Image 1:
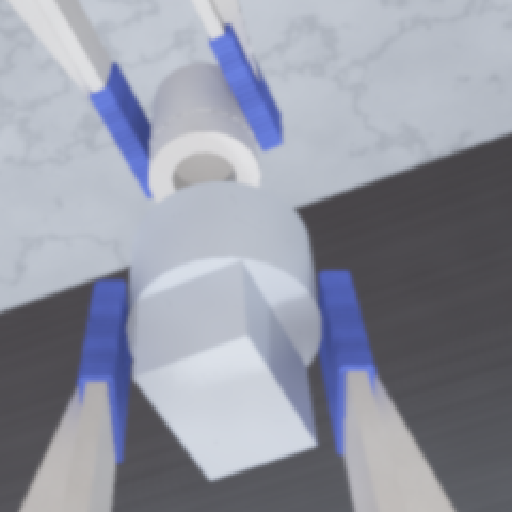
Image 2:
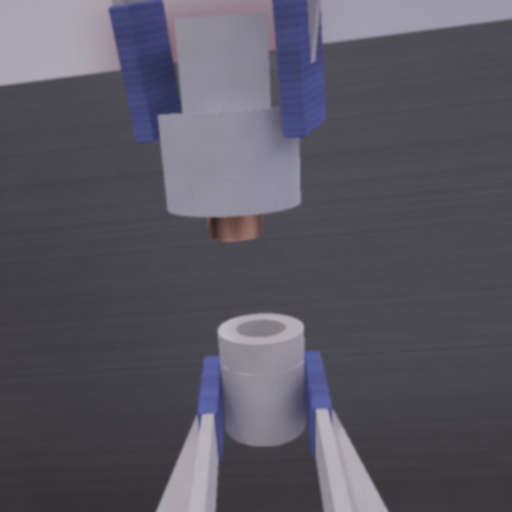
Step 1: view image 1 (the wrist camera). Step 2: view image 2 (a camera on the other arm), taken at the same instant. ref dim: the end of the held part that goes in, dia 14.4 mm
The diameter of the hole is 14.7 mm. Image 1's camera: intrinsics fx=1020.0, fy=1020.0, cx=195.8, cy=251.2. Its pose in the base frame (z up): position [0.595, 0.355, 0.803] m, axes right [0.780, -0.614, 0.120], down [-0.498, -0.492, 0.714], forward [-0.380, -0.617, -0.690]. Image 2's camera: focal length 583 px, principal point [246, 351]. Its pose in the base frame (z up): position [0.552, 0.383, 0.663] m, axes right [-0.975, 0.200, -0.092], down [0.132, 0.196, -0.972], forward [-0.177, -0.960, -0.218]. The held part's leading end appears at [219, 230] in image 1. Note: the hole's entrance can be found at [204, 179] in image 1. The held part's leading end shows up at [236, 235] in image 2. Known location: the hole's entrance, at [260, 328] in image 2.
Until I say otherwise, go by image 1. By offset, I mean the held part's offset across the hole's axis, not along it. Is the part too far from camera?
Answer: No
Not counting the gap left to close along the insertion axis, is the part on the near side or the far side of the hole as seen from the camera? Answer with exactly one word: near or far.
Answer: near
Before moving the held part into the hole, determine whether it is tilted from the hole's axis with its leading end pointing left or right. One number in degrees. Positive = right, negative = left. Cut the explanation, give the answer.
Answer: 0
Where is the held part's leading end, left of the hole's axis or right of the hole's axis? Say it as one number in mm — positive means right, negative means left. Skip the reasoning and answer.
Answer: 2.9
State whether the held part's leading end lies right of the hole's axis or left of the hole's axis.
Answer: right
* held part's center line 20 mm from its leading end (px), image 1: [222, 295]
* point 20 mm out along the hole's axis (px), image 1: [205, 232]
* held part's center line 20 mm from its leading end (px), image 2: [231, 156]
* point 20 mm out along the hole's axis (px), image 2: [257, 260]
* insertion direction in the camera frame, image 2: [0.05, 0.92, 0.39]
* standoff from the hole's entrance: 28.4 mm
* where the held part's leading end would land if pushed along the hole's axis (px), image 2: [242, 335]
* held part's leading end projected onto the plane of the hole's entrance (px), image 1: [216, 153]
